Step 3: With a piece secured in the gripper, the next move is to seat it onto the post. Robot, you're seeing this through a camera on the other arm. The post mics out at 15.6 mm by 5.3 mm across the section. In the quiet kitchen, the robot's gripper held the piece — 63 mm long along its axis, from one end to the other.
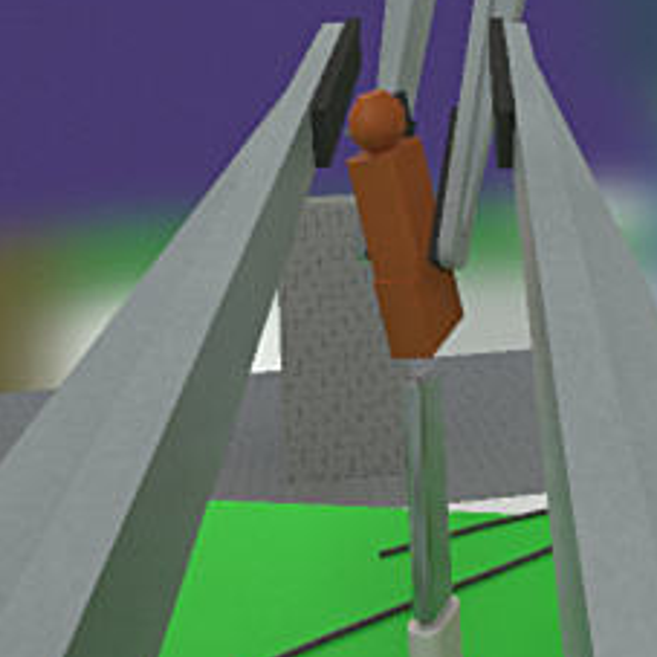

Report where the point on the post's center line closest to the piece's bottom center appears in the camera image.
(419, 343)
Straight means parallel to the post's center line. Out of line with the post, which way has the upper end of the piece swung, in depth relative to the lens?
Toward the lens
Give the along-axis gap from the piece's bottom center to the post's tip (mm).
6.8 mm
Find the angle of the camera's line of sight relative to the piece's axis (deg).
66°
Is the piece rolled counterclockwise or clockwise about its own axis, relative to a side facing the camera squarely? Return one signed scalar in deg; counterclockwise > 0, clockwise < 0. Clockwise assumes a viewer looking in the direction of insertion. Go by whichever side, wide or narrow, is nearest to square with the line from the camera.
-30
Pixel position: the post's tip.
(421, 372)
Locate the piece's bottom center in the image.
(429, 336)
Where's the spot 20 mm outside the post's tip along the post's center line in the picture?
(416, 286)
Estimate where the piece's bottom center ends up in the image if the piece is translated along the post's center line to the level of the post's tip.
(431, 365)
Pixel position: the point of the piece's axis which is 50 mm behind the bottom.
(382, 143)
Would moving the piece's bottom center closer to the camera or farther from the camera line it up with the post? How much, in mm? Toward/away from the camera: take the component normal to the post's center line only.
Can't tell exactly from this view: somewhere between 10.0 mm closer and 2.0 mm farther. A closer look or another angle would help.
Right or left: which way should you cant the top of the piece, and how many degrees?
Right, 10 degrees
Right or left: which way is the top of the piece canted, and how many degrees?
Left, 10 degrees
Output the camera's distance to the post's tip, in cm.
22.0 cm
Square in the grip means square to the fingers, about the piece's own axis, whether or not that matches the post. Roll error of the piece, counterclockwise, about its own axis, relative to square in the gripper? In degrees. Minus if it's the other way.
+1
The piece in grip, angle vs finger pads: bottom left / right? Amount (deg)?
right, 6°
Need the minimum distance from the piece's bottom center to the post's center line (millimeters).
6.8 mm
